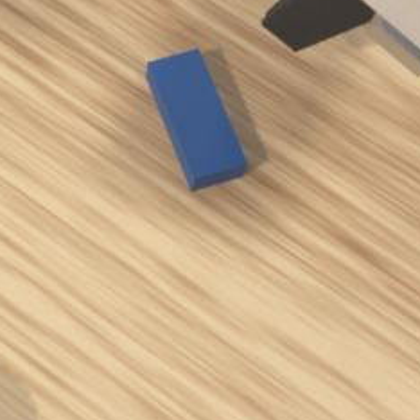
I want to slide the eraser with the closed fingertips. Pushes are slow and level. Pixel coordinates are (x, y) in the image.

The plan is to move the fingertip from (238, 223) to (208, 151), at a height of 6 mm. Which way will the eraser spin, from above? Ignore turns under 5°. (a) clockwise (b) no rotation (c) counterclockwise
b
